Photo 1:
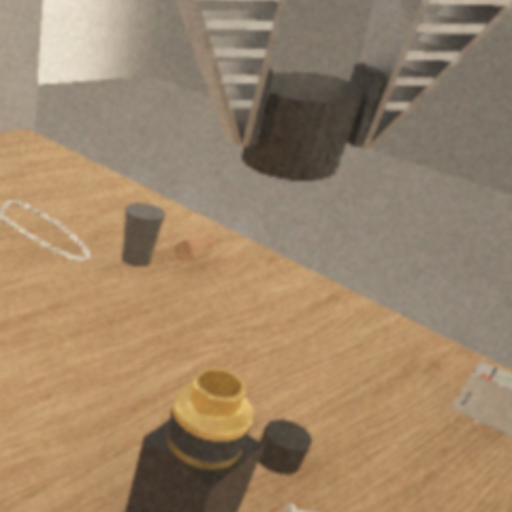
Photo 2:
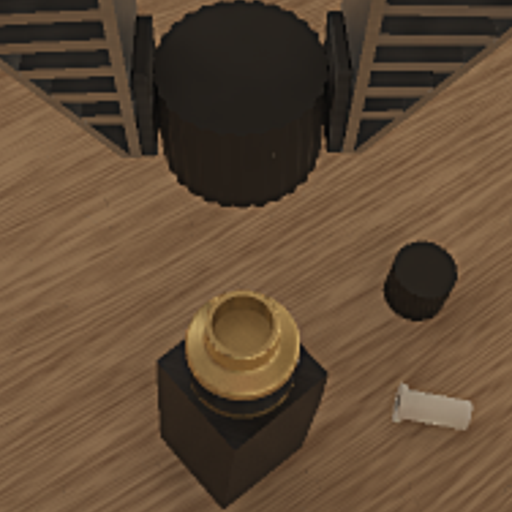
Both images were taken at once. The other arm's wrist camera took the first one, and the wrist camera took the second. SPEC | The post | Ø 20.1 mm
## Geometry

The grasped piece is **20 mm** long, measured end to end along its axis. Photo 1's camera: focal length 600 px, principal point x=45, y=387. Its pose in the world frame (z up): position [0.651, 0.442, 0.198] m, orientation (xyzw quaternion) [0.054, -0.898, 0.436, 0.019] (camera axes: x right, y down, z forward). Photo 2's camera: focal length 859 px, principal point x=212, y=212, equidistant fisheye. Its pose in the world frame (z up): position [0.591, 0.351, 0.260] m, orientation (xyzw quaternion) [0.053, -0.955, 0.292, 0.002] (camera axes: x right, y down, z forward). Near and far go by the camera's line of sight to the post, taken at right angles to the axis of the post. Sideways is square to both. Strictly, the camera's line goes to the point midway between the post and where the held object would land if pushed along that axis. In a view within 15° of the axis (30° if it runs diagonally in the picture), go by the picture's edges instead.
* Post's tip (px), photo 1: x=219, y=383
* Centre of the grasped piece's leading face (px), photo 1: x=288, y=162
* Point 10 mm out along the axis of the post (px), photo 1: x=225, y=363
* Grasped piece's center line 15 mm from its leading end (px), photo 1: x=304, y=107
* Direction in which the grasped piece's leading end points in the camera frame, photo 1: [-0.01, 0.74, 0.68]
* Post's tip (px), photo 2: x=242, y=323
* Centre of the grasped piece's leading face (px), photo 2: x=241, y=140
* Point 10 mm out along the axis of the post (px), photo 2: x=242, y=307
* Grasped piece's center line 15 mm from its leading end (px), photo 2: x=240, y=85
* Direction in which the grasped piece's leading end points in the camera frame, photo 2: [0.04, 0.50, 0.87]
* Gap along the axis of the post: 90 mm
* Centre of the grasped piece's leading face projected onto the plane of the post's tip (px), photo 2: x=240, y=343
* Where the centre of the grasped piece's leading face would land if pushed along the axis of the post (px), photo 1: x=221, y=392
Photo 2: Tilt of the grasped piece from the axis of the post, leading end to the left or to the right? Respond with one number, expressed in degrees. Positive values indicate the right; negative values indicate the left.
1
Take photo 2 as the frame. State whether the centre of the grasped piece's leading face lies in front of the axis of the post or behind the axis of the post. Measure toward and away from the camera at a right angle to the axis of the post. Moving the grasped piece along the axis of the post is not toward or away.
In front
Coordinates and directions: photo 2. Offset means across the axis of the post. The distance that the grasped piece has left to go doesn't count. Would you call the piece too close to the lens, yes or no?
Yes
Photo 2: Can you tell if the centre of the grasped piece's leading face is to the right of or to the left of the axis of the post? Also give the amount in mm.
0 mm
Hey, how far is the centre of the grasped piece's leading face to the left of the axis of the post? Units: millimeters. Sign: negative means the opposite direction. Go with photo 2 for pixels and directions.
0
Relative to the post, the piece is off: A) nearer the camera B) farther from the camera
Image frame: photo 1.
A
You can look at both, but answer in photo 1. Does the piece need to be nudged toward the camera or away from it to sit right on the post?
Away from it
